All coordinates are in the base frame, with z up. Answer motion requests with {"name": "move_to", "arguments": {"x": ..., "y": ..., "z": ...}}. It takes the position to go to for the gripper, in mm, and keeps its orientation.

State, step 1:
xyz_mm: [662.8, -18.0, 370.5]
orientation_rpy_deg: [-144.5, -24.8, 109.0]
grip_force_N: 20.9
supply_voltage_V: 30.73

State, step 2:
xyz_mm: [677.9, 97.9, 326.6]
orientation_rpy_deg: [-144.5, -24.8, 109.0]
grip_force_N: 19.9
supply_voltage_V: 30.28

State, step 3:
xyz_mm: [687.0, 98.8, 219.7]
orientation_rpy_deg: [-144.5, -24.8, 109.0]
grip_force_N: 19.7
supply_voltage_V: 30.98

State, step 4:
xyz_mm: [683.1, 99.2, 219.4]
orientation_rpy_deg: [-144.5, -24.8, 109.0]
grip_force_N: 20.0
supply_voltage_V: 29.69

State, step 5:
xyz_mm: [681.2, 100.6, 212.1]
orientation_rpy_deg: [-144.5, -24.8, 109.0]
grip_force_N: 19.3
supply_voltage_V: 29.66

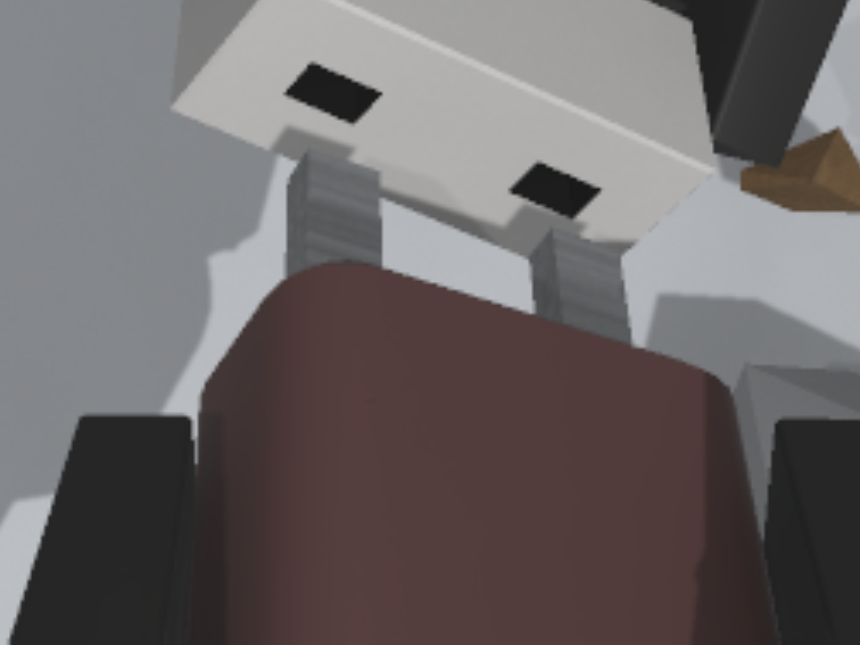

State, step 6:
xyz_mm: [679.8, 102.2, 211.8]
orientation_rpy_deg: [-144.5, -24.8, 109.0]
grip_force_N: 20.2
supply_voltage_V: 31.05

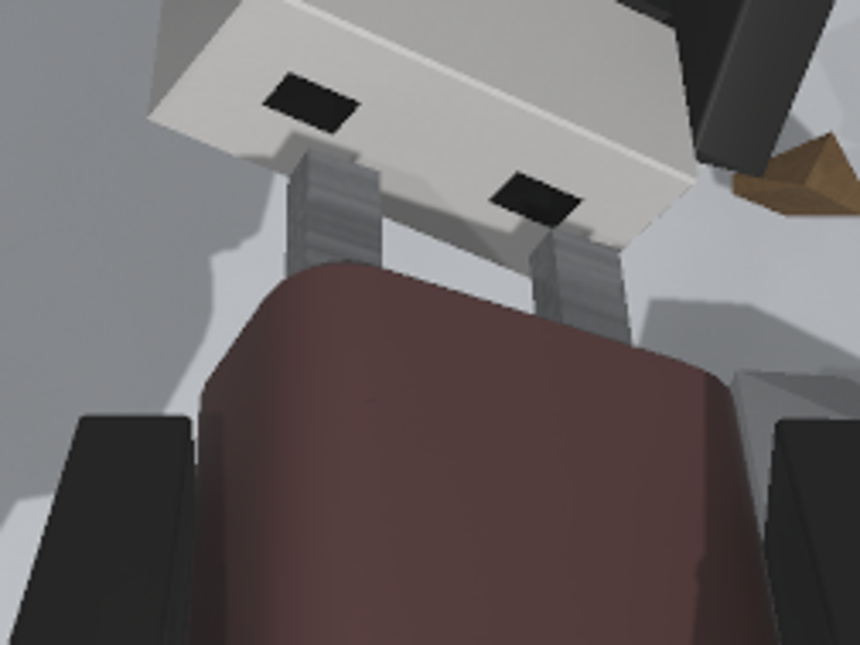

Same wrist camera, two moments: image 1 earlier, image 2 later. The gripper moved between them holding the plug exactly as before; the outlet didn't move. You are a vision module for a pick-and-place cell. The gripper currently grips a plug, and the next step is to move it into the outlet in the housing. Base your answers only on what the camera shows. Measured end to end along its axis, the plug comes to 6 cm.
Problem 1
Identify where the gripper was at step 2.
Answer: [677.9, 97.9, 326.6]

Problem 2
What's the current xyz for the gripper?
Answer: [679.8, 102.2, 211.8]

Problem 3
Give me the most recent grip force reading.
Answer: 20.2 N

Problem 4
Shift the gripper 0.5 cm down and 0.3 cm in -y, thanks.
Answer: {"name": "move_to", "arguments": {"x": 679.8, "y": 99.2, "z": 206.8}}
